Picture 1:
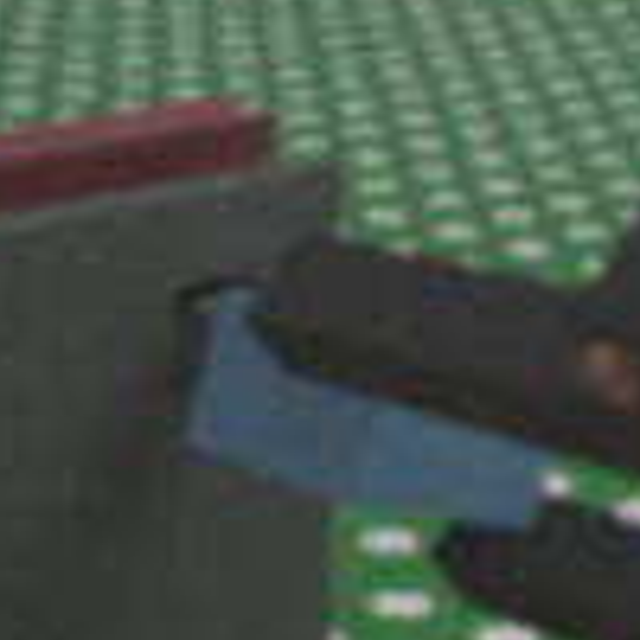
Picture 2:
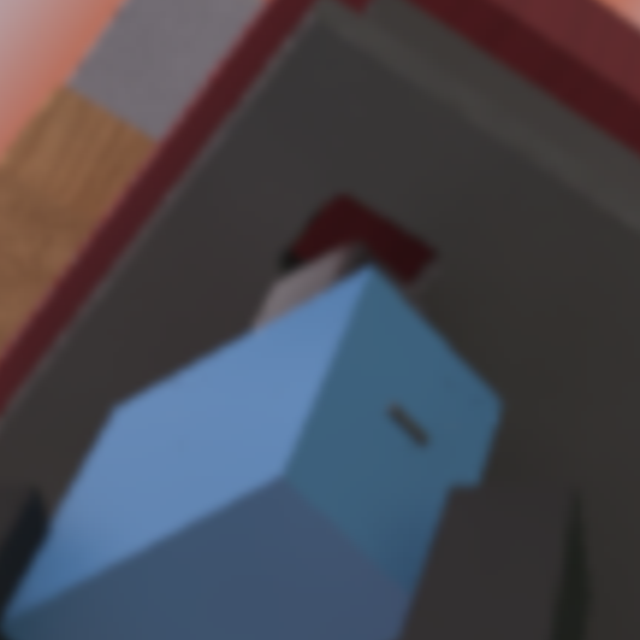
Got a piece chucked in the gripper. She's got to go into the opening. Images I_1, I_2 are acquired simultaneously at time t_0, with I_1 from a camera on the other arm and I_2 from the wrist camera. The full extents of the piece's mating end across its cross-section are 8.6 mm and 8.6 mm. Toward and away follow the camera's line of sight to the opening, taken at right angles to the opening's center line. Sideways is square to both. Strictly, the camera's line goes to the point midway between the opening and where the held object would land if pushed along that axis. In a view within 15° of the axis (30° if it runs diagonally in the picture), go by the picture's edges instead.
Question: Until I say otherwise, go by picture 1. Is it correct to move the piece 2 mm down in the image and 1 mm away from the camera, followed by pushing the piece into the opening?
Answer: Not yet. That move goes the wrong way. Twist the piece 18° counterclockwise, as seen from its rear end. Shift the piece 2 mm up in the image and 1 mm away from the camera. Then push it straight in.
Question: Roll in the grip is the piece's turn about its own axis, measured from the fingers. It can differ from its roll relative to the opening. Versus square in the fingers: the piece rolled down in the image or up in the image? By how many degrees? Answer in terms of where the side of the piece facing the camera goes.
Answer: down, 32°
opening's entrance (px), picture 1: (215, 328)
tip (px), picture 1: (208, 350)
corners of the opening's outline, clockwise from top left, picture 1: (177, 288), (252, 272), (251, 367), (176, 385)
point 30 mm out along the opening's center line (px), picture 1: (455, 406)
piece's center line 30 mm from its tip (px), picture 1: (445, 432)
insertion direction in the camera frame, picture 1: [-0.69, -0.22, 0.69]
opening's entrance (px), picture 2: (359, 263)
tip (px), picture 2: (353, 303)
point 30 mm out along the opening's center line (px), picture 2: (236, 544)
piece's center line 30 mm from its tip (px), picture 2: (226, 598)
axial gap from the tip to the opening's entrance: 2 mm
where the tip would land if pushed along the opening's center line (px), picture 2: (359, 291)
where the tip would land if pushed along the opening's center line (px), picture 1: (197, 346)
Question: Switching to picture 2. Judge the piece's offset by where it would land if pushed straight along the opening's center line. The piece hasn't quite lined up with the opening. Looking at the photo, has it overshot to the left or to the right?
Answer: It has overshot to the right.
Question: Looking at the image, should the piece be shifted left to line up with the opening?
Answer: Yes
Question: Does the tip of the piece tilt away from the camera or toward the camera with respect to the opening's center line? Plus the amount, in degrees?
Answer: toward, 1°
